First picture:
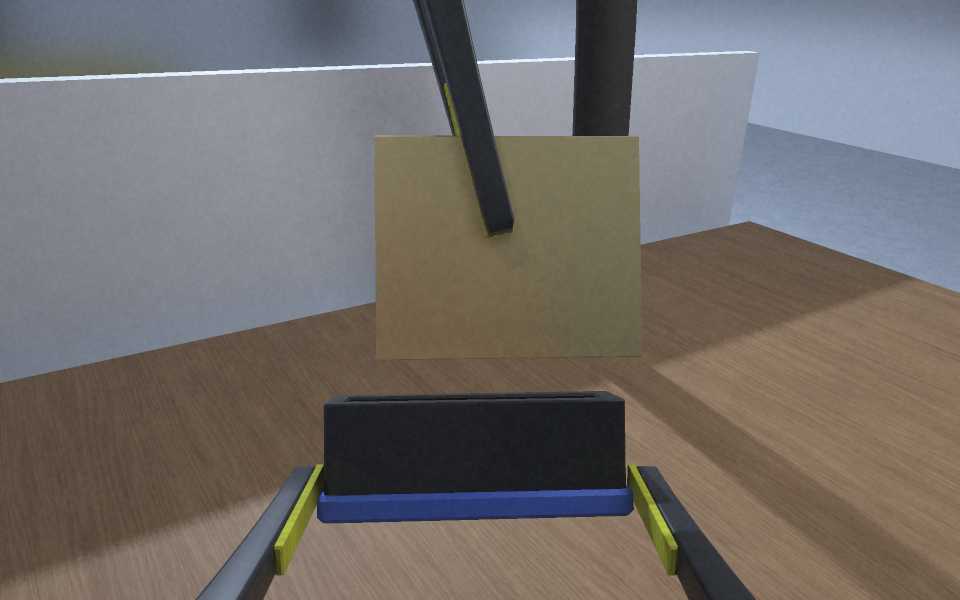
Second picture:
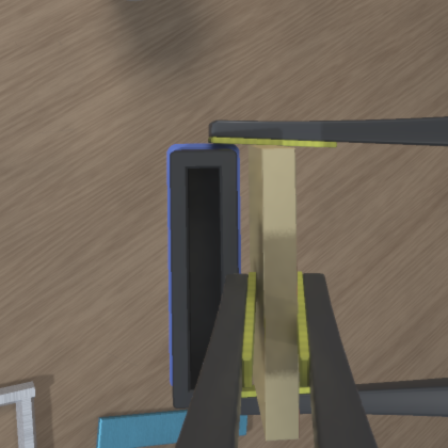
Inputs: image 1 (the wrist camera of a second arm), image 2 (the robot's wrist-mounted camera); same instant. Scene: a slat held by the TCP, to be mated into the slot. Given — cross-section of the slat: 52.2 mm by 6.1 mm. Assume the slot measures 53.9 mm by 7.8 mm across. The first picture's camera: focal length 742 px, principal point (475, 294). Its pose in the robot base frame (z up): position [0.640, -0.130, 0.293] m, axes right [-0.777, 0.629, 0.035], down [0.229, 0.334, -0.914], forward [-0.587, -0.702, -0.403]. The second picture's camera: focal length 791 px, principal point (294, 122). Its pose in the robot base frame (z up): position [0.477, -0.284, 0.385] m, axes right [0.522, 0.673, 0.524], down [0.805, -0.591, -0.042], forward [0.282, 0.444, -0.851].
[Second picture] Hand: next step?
Shift the slat 13 mm left and 7 mm toward the bottom of the picture. Then slide it straight in.

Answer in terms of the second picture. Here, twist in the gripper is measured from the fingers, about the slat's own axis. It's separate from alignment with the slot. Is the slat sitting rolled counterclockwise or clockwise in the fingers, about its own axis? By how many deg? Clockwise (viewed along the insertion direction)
Counterclockwise, 0.6°
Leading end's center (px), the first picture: (509, 357)
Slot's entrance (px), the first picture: (474, 397)
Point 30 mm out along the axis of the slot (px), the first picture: (472, 259)
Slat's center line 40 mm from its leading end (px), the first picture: (506, 158)
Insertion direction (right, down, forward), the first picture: [0.01, 1.00, -0.02]
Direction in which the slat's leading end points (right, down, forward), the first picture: [0.01, 1.00, -0.02]
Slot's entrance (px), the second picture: (205, 278)
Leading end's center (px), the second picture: (262, 256)
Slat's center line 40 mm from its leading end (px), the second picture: (278, 289)
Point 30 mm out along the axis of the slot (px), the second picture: (205, 305)
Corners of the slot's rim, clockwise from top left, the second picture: (187, 168), (219, 167), (222, 389), (190, 390)
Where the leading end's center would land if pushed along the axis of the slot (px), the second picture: (259, 250)
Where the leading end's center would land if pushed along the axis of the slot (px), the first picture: (509, 404)

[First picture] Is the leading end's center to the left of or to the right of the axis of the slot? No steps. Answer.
Right
